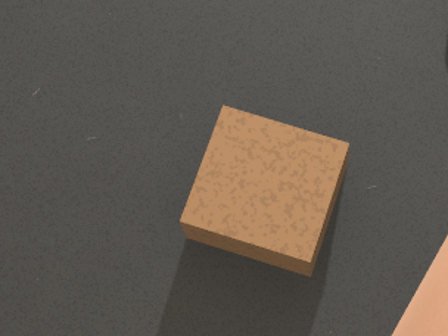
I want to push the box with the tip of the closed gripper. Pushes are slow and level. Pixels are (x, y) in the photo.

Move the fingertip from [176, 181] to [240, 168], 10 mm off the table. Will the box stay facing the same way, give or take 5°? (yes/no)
no
